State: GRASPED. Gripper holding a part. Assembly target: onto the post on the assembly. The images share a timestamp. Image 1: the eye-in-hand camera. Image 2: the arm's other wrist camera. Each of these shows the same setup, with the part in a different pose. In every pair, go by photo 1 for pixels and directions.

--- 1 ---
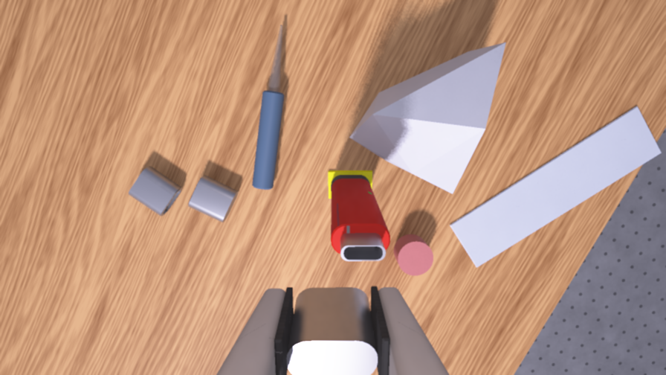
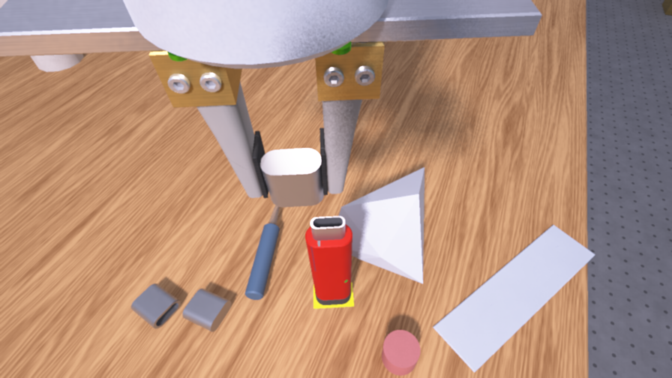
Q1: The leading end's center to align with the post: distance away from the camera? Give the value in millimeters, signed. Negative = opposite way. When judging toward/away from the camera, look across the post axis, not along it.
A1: -1.8
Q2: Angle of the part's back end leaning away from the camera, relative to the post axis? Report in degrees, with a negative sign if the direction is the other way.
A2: 3
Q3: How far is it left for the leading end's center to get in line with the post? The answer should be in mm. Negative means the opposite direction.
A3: -11.4
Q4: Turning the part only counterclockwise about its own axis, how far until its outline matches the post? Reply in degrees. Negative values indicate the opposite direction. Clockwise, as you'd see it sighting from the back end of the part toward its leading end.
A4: 0
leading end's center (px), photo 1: x=332, y=303
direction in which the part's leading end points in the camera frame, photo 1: [-0.01, -0.30, 0.95]

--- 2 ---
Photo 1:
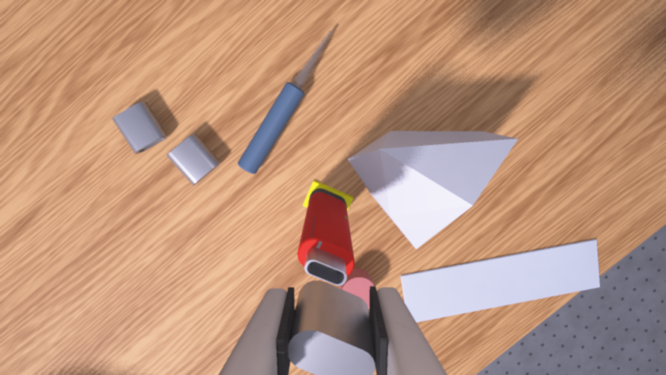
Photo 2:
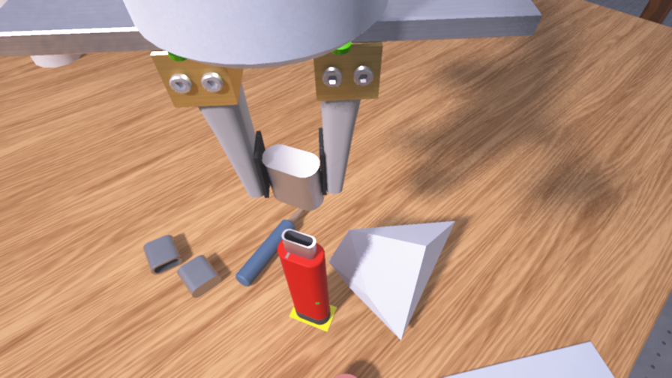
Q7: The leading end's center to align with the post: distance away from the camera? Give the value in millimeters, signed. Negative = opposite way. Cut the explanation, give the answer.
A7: 3.8
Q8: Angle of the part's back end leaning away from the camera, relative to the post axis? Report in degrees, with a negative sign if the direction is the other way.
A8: 3
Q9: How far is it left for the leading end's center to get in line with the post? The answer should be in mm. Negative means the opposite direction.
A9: 2.6
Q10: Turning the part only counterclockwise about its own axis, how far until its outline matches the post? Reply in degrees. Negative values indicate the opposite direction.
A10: 2
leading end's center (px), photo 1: x=333, y=304
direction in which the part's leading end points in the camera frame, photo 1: [0.01, -0.27, 0.96]
